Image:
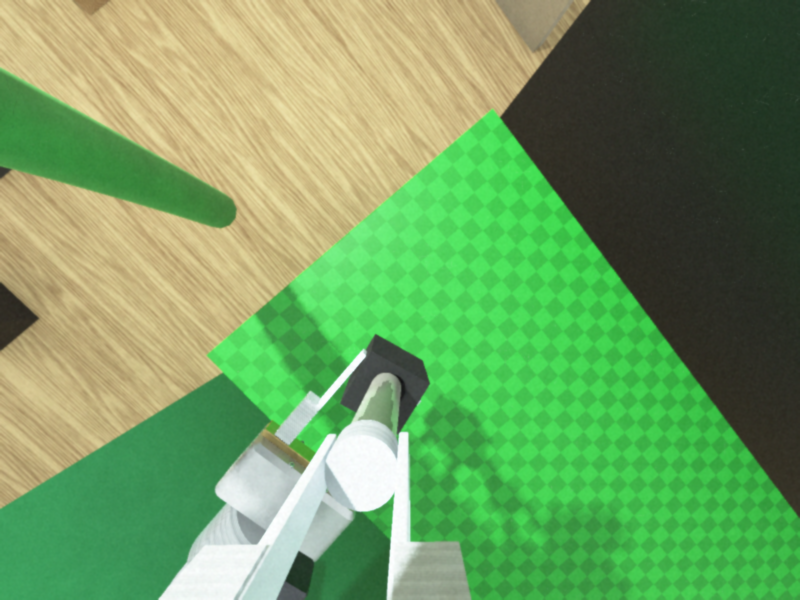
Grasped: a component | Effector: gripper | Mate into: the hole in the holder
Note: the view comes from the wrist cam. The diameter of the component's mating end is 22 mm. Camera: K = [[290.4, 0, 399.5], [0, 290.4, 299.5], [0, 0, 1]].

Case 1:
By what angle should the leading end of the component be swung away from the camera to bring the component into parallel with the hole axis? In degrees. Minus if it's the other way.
-9

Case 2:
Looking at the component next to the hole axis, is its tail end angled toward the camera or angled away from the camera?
toward

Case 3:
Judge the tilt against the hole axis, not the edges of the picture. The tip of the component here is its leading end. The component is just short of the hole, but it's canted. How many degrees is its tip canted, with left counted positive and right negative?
-4°

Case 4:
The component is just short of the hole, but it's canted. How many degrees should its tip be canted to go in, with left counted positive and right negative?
+4°

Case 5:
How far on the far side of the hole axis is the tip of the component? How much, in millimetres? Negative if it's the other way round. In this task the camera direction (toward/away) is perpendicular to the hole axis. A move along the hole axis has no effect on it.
-3.1

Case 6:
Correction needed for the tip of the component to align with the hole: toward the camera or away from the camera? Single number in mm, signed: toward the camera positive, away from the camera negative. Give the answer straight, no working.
-3.1

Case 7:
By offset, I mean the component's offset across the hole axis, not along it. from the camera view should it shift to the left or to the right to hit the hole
to the right

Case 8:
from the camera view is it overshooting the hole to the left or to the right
to the left

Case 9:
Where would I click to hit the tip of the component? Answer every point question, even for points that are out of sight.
(386, 387)

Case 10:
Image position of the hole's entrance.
(390, 389)

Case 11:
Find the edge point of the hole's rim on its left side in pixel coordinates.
(374, 389)

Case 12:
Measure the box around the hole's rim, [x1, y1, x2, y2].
[374, 374, 405, 404]

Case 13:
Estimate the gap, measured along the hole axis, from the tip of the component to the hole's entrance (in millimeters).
3.7

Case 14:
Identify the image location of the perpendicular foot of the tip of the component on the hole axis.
(390, 391)

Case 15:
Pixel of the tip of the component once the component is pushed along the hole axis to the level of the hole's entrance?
(386, 385)
